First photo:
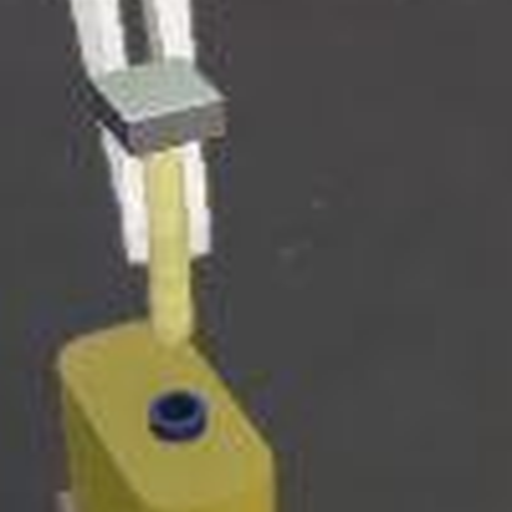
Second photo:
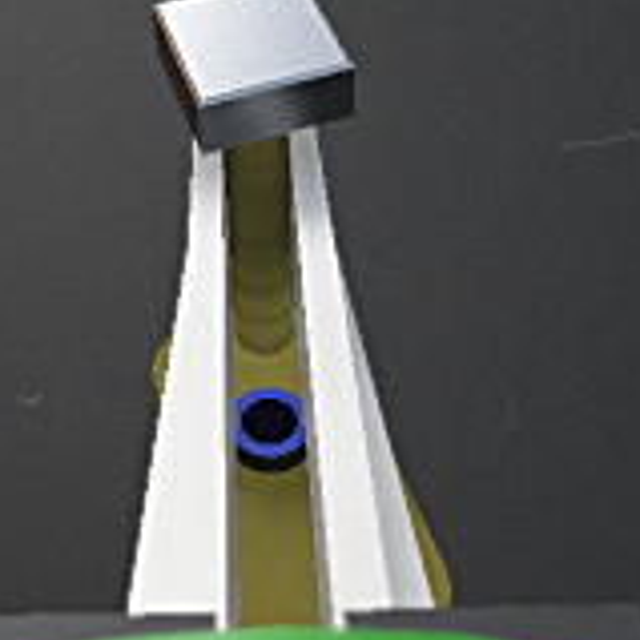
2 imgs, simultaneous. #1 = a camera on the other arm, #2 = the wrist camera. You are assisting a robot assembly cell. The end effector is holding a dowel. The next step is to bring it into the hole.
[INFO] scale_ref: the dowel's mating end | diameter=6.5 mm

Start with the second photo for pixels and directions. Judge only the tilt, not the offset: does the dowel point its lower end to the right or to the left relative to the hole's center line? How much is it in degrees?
0°

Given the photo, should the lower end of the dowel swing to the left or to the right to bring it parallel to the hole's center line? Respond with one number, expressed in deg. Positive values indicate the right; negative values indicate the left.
0
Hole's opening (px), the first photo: [177, 408]
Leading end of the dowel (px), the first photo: [172, 331]
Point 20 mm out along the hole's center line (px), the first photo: [171, 313]
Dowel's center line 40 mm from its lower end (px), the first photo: [157, 116]
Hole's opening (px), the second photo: [269, 421]
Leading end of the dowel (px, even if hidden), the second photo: [264, 335]
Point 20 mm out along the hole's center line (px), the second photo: [263, 315]
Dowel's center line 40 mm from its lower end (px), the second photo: [252, 73]
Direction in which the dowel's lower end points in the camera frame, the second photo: [0.11, 0.72, 0.69]
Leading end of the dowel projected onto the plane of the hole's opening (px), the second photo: [269, 421]
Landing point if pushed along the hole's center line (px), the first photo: [177, 408]
